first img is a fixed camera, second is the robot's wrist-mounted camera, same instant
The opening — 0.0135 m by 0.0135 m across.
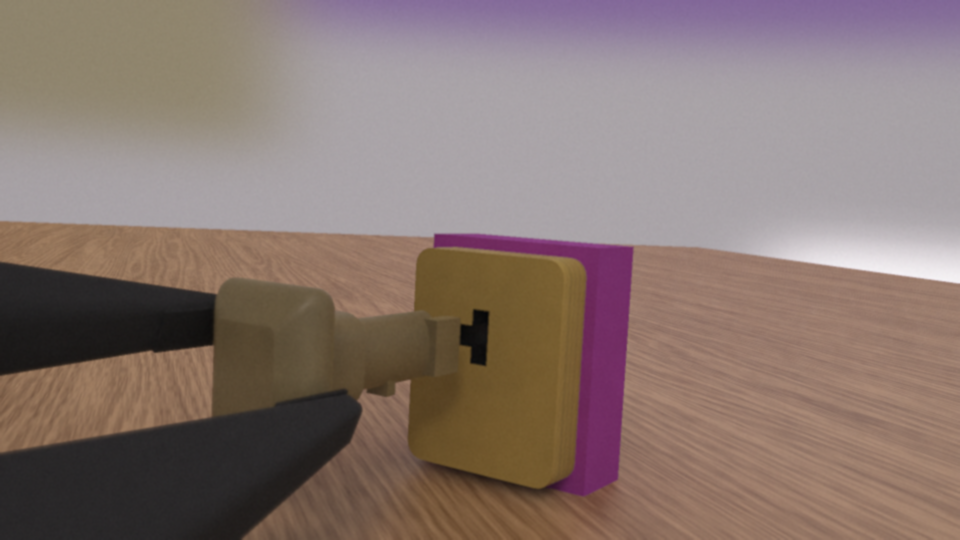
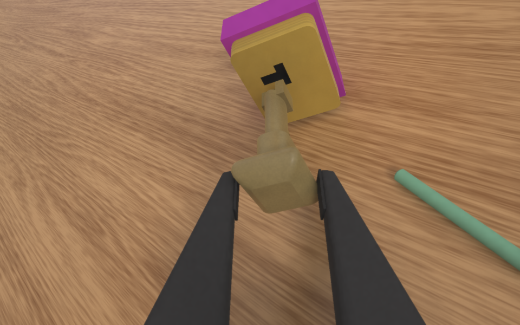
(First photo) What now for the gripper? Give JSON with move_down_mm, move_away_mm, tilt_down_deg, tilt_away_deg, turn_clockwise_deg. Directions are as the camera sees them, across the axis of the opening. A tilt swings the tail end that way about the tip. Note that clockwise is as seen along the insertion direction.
{"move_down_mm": -0.3, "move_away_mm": -0.1, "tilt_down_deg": 0, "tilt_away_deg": 0, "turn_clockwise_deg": 0}
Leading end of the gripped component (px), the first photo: (438,341)
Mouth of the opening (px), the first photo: (465,335)
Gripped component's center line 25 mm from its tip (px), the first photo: (368,352)
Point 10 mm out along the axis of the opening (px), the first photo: (440,339)
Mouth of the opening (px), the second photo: (274,77)
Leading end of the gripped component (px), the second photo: (275,92)
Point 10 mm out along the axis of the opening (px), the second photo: (275,90)
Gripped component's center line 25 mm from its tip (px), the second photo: (276,130)
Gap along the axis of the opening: 11.0 mm
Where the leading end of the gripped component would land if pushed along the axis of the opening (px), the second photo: (274,77)
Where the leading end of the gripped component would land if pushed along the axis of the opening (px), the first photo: (464,336)
